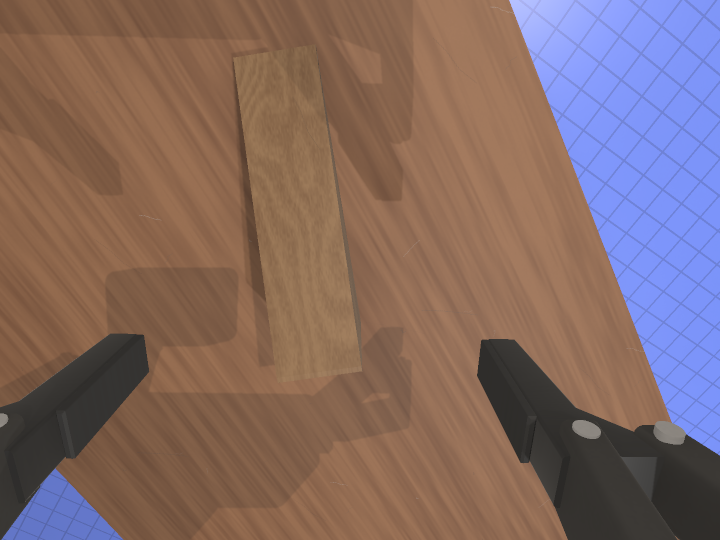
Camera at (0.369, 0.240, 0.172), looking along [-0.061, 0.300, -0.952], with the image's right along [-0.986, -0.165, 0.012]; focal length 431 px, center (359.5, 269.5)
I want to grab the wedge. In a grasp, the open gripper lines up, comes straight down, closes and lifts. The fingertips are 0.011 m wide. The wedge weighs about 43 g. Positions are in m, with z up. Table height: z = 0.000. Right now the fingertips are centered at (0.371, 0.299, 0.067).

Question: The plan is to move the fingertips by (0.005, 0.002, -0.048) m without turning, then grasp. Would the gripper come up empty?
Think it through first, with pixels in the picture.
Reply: Open fingertips: (191, 294) and (430, 298)
Their height above the table: 0.019 m
Way in: clear.
The fingers overlap it by 0.018 m from their tips.
Width at the pads: 0.030 m
Once gripped, the pads press on it about 10° from head-on.
Weight: about 43 g
Center of mass: (307, 249), 0.018 m horizontally from the middle of where it's gripped
The pads can hold that.
Answer: No.
